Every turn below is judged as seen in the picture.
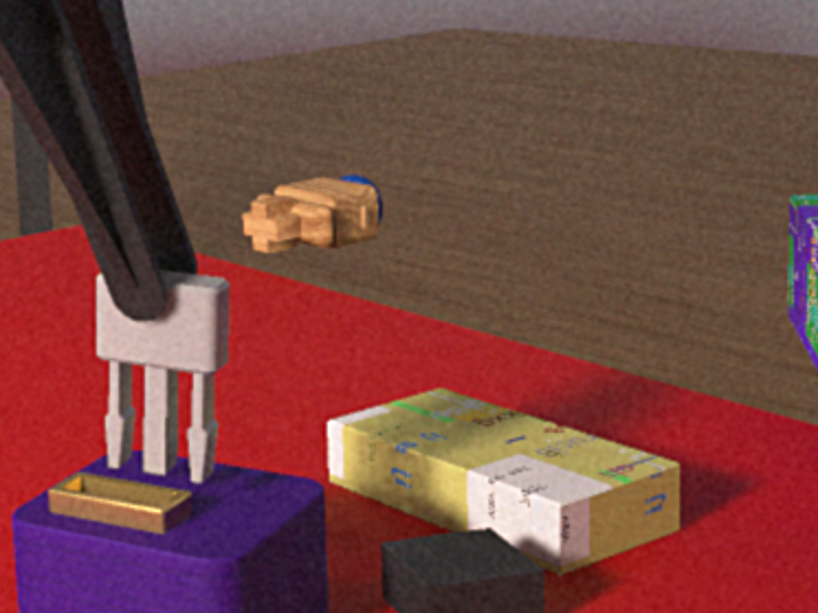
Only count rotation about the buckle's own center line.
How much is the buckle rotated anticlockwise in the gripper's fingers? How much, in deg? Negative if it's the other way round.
+6
